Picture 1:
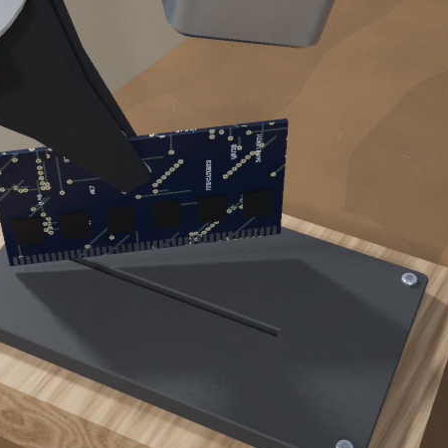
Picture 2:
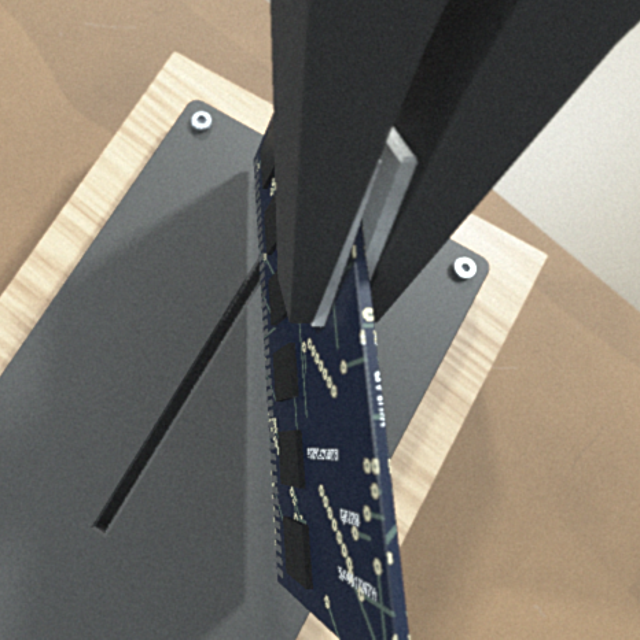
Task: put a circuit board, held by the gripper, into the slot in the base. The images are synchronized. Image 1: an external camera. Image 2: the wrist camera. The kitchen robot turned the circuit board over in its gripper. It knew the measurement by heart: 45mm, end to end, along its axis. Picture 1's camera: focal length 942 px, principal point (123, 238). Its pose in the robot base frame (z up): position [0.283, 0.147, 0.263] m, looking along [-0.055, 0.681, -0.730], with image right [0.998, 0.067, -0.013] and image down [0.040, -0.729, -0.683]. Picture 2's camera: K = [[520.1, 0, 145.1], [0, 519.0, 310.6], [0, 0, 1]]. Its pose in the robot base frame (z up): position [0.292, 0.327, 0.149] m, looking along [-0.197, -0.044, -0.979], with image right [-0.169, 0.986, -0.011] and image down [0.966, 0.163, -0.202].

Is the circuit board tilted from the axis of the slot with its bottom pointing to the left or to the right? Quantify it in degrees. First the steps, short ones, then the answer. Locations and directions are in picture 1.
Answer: Bottom at (145, 248)
30 mm back along its center line: (140, 177)
If it were straight, that would be at (145, 179)
The difference has a component of 5.7 px to the left
At about 3.41 px/mm, that's 5.7 / 3.41 = 1.7 mm
Its tail end leans asin(1.7 / 30) = 3° that way, so its bottom points to the right
Final answer: right, 3°
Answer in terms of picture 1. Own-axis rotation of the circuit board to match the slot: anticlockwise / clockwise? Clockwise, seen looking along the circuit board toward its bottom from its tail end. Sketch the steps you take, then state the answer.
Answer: Across its bottom, its midline runs from (16, 264) to (273, 233)
Matched to the slot, that would run from (34, 214) to (267, 286)
So it's rolled about 32° anticlockwise
Final answer: clockwise
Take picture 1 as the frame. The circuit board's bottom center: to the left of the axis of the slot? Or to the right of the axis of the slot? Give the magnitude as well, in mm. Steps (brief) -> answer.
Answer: Bottom at (145, 248), slot at (146, 284)
Gap along the axis ≈ 4.5 mm
Pushed straight in, it lands at (145, 258)
Its miss has a component of 1.2 px to the left
Scale that way ≈ 3.16 px/mm
Offset = 1.2 / 3.16 = 0.4 mm
Final answer: left, 0.4 mm
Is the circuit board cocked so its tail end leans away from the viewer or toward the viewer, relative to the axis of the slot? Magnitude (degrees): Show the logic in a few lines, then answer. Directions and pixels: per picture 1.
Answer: If it were straight, the circuit board would be seen about 42° from end-on
It's seen about 44° from end-on
Its tail end leans 44 - 42 = 2° away from the viewer, so its bottom points toward the viewer
Final answer: away, 2°
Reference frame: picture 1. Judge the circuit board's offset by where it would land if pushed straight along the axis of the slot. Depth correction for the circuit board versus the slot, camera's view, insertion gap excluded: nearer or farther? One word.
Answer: nearer
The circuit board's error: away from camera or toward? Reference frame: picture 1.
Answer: Away from the camera.
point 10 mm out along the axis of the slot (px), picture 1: (146, 262)
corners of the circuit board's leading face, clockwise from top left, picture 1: (16, 262), (272, 231), (273, 235), (16, 266)
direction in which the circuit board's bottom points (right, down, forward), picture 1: [0.07, 0.70, 0.71]
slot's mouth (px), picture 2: (212, 347)
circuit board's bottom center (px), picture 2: (267, 349)
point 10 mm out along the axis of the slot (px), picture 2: (218, 340)
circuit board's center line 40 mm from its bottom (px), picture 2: (345, 292)
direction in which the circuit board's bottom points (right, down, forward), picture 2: [-0.02, 0.25, 0.97]
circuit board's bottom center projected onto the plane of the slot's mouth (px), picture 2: (263, 351)
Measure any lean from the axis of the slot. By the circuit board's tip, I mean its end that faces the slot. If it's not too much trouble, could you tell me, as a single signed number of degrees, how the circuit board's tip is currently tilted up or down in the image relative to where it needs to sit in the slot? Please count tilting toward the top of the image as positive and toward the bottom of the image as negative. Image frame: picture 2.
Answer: -3°
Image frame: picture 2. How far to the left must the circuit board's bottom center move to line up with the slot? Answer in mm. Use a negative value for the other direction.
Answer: 10.7
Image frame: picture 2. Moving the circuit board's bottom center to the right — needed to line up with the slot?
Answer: no
